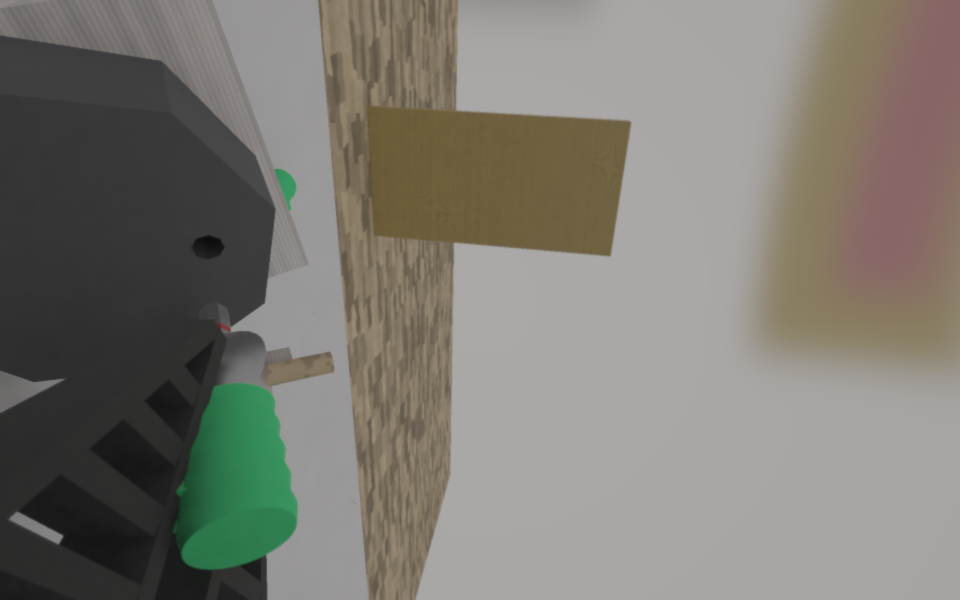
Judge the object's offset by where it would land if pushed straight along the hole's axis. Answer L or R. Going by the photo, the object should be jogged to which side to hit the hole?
R

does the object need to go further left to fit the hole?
no

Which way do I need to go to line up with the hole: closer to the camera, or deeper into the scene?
Closer to the camera.

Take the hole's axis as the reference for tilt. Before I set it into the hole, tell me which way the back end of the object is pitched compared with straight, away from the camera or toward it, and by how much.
Toward the camera by 9°

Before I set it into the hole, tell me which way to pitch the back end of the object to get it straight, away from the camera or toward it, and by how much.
Away from the camera by 9°

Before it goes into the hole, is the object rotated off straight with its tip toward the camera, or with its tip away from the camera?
It's rotated with its tip away from the camera.

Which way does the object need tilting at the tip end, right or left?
Left

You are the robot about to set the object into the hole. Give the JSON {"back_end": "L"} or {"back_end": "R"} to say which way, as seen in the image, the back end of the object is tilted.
{"back_end": "L"}
